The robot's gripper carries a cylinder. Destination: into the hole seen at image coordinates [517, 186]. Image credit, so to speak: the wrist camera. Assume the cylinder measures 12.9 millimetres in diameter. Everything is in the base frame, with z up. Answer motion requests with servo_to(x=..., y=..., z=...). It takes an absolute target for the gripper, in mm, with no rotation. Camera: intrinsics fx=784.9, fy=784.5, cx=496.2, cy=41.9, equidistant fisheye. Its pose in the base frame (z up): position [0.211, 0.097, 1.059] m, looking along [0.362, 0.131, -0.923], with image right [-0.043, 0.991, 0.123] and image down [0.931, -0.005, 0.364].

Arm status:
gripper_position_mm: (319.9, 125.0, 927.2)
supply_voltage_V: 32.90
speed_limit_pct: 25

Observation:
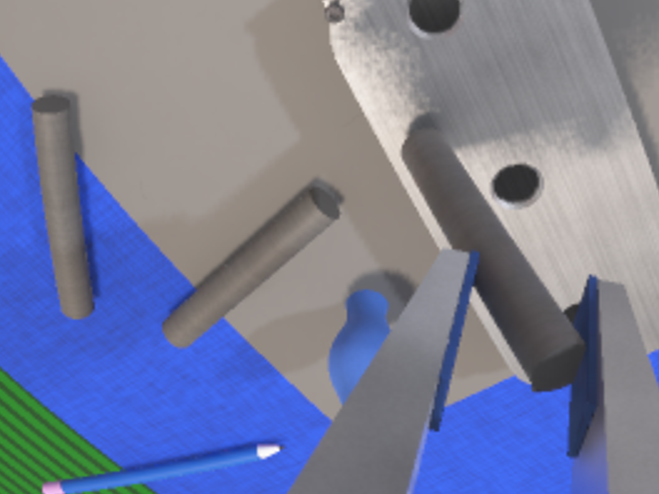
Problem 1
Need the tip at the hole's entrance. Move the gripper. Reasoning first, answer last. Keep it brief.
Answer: Now at (319.9, 125.0, 927.2)
Move by (16.7, 27.2, -6.3)
x: 319.9 + 16.7 = 336.6
y: 125.0 + 27.2 = 152.2
z: 927.2 - 6.3 = 920.9
Answer: servo_to(x=336.6, y=152.2, z=920.9)
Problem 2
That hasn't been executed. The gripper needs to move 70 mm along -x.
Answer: servo_to(x=249.9, y=125.0, z=927.2)
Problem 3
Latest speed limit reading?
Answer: 25%
